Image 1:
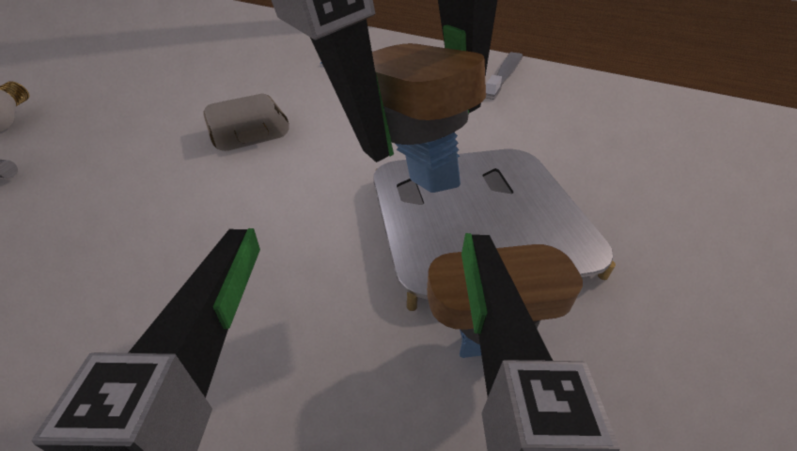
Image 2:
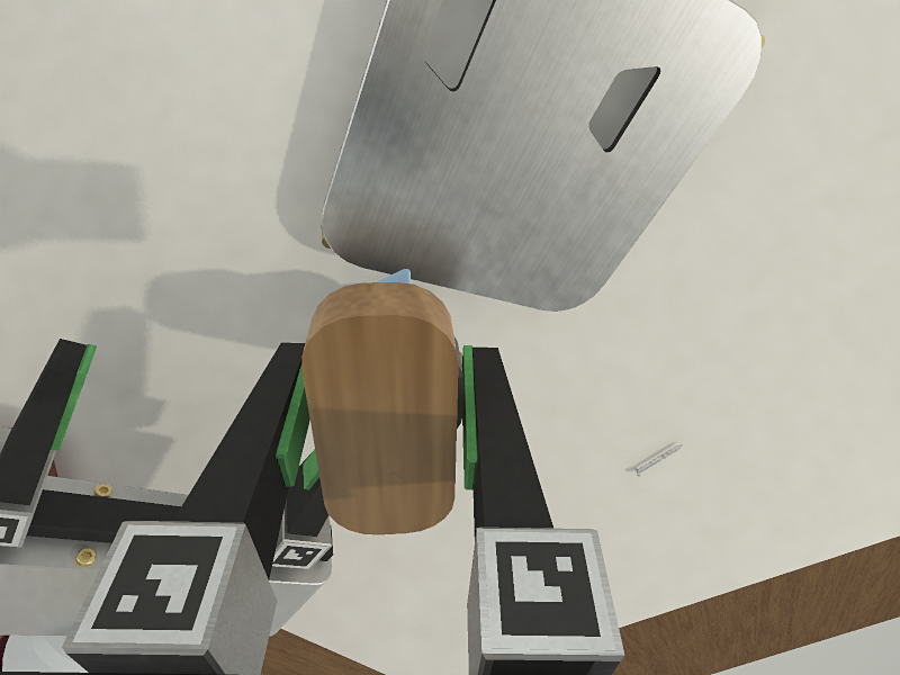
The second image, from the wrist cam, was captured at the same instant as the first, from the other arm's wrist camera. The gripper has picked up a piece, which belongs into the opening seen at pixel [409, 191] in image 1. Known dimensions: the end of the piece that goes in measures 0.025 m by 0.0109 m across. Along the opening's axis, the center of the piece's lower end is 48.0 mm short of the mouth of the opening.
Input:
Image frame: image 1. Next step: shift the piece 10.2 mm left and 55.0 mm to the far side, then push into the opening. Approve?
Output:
No. Tilt the piece's tail end 11.2° right and 4.5° to the near side, pivoting on its leading end. Turn it 21.8° clockwise, as seen from its tail end. Then make that move, and push it straight in.
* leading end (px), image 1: [431, 180]
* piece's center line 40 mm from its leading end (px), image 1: [414, 78]
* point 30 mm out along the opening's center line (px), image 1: [410, 146]
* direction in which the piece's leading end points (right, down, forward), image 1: [0.19, 0.78, 0.60]
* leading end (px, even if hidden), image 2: [390, 312]
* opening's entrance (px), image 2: [456, 34]
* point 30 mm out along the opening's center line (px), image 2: [482, 73]
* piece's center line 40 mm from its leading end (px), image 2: [386, 418]
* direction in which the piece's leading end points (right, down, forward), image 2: [-0.07, -0.55, 0.84]
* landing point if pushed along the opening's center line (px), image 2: [374, 213]
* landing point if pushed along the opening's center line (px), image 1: [425, 262]

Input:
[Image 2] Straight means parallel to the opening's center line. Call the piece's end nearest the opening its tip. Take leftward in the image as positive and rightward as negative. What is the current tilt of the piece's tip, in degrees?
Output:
-3.2°
